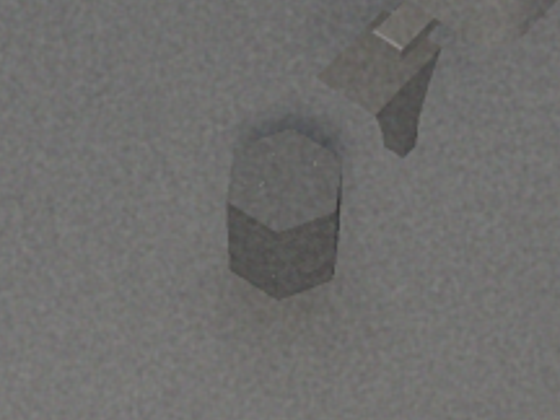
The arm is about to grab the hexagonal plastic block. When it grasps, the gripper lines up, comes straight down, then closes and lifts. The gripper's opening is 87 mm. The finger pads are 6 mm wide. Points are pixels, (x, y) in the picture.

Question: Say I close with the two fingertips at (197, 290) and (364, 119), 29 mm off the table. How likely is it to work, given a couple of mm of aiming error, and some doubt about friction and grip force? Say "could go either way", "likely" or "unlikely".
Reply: likely
